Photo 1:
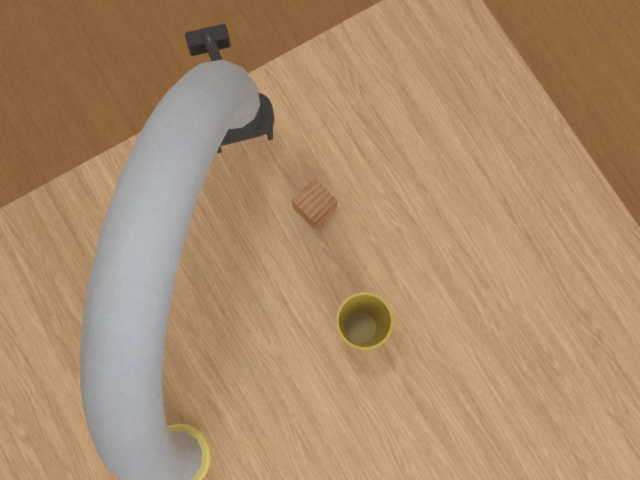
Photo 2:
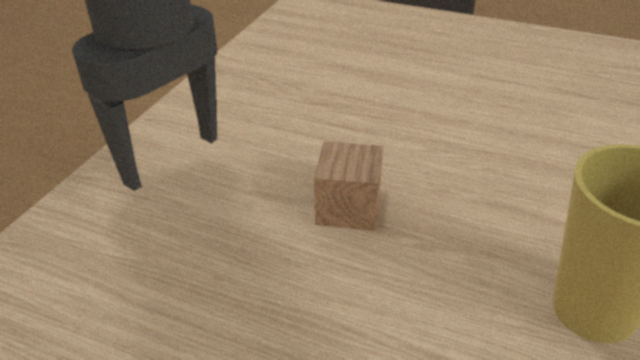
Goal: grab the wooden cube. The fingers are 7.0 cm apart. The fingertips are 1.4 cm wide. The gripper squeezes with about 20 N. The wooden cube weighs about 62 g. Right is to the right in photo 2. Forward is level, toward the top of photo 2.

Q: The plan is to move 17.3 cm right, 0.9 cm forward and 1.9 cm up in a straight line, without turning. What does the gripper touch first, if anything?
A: Nothing
